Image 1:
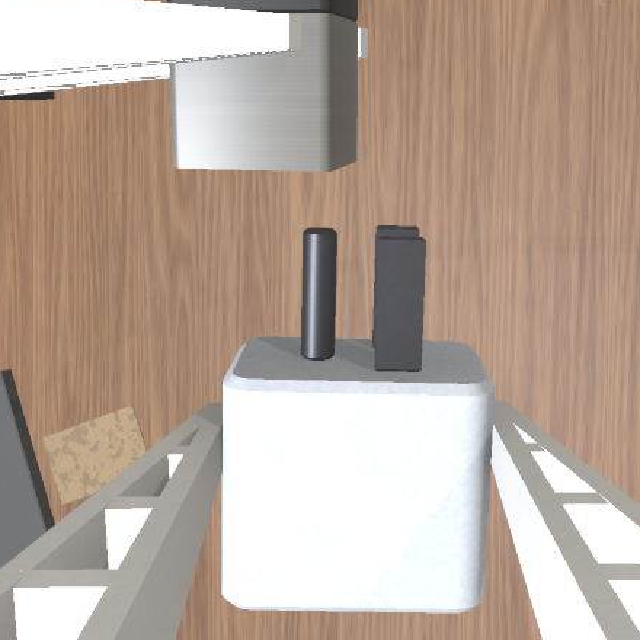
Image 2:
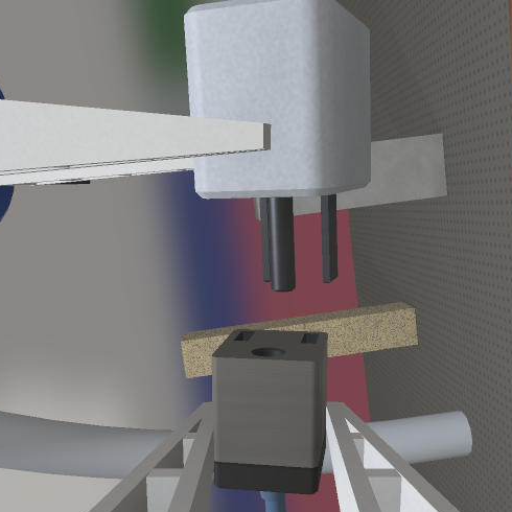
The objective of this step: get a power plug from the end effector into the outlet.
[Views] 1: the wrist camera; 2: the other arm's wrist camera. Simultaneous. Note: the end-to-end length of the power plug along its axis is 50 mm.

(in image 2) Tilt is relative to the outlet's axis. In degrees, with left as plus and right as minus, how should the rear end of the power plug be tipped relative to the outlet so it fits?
-2°
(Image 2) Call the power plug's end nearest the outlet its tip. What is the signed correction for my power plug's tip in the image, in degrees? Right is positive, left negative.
-2°
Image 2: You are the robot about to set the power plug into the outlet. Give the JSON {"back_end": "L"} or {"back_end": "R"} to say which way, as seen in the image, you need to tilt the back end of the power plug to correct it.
{"back_end": "R"}
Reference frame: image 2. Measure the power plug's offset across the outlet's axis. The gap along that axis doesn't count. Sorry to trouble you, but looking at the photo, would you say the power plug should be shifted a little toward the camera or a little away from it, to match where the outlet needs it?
toward
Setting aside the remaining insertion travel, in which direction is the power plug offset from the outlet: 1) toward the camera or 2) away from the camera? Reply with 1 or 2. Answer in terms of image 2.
2
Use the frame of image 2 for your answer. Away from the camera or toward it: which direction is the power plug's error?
Away from the camera.
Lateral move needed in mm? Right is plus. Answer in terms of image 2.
-4 mm
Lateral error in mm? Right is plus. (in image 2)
4 mm
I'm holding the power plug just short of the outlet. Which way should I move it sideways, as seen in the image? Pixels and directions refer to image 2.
Left.
